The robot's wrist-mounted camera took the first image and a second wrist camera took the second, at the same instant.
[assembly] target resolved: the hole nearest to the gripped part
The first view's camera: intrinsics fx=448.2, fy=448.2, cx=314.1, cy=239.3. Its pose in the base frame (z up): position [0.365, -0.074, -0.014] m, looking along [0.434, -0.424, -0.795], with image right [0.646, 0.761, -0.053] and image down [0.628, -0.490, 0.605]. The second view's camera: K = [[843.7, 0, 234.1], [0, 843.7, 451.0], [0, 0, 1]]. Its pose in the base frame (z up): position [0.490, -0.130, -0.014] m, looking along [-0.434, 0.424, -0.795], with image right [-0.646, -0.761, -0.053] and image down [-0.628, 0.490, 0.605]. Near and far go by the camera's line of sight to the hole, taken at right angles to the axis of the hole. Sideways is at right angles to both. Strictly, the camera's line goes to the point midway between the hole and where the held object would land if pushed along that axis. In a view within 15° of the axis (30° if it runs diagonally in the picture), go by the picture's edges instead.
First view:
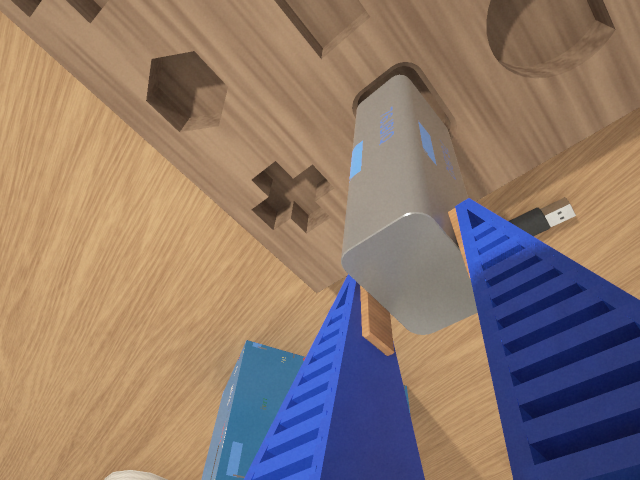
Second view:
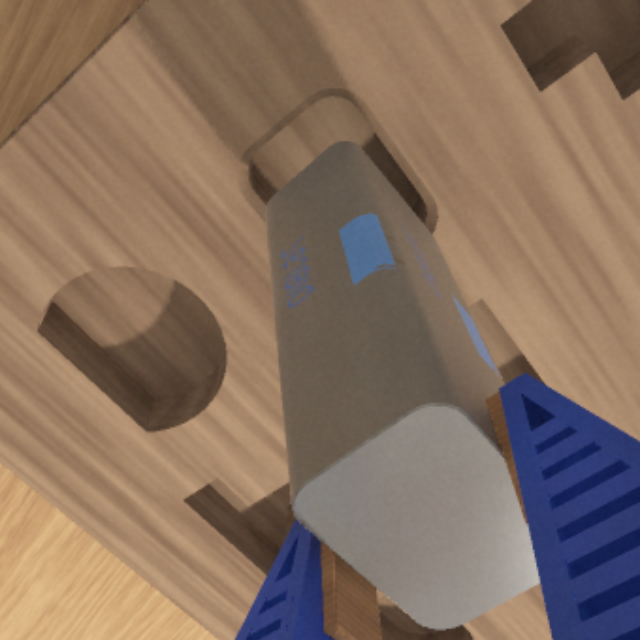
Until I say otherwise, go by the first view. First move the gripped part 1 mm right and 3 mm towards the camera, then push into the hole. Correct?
Not yet. That move goes the wrong way. Swing the gripped part's back end 3 degrees right, pivoting on its tip. Twist it 2 degrees clockwise, as seen from its back end. Shift the gripped part 1 mm right and 3 mm away from the camera. Then guide it straight in.
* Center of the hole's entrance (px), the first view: [404, 118]
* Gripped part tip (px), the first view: [402, 122]
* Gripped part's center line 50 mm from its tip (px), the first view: [410, 193]
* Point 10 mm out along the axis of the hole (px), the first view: [407, 128]
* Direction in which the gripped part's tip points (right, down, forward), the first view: [0.11, -0.60, 0.79]
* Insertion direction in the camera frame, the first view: [0.05, -0.60, 0.79]
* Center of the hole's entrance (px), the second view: [338, 198]
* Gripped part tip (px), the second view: [351, 230]
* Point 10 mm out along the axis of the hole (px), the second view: [340, 216]
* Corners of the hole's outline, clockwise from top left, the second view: [234, 171], [339, 85], [439, 223], [337, 294]
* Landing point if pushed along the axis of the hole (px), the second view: [348, 210]
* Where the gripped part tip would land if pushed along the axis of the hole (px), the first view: [399, 112]
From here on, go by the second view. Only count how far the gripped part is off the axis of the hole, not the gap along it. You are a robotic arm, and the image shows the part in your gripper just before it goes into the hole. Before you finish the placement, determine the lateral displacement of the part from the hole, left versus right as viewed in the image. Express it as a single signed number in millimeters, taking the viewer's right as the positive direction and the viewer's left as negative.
+2 mm
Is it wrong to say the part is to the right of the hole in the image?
No
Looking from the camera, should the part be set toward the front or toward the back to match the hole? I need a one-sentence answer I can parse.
It should be set toward the front.
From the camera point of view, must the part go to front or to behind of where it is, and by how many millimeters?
To front, 3 mm
